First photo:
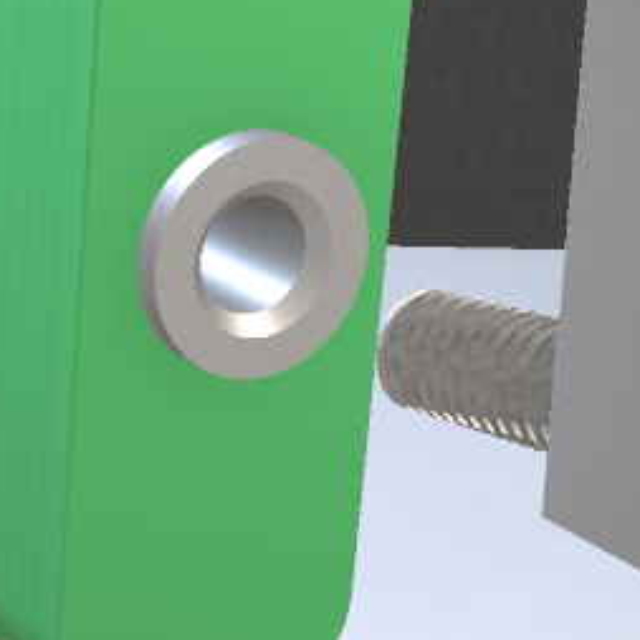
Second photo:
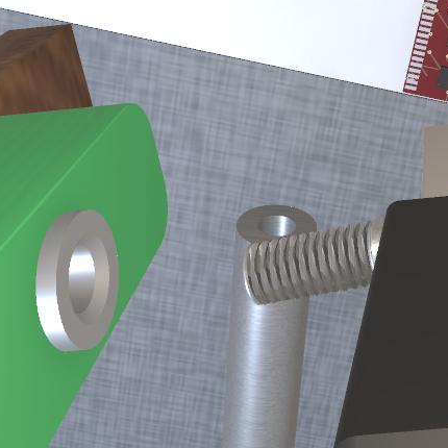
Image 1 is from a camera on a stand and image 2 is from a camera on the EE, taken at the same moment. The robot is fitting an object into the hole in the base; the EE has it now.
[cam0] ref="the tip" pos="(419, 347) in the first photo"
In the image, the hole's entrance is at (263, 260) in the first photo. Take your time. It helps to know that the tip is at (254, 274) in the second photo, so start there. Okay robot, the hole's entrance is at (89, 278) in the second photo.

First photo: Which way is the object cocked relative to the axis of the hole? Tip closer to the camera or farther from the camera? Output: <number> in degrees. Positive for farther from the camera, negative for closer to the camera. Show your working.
Tip at (419, 347)
10 mm back along its center line: (496, 369)
If it were straight, that would be at (483, 379)
The difference has a component of 8.2 px farther from the camera
At about 8.39 px/mm, that's 8.2 / 8.39 = 1.0 mm
Its back end leans asin(1.0 / 10) = 6° that way, so its tip points closer to the camera
Answer: -6
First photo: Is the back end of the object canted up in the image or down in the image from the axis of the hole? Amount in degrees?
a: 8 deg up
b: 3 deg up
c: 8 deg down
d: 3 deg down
a
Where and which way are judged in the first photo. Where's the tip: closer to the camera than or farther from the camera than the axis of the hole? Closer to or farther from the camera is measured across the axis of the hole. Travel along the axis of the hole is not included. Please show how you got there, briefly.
The first photo: tip at (419, 347), hole at (263, 260)
The second photo: tip at (254, 274), hole at (89, 278)
Let g be the gap along the axis, d the offset away from the first photo's camera, and s the offset downward in the first photo
s ≈ 1.0 mm
In the first photo it looks 16.7 mm out along the axis: 0.59 g + 0.81 d = 16.7
In the second photo it looks 29.0 mm out along the axis: 0.9 g - 0.05 d + 0.42 s = 29.0
Solving: g = 31.6 mm, d = -2.4 mm
Answer: Closer
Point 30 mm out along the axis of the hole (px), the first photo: (431, 342)
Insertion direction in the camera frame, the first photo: [-0.49, -0.32, 0.81]
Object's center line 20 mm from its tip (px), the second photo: (355, 255)
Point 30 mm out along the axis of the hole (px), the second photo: (245, 263)
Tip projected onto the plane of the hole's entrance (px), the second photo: (92, 289)
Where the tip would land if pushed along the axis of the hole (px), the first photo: (244, 260)
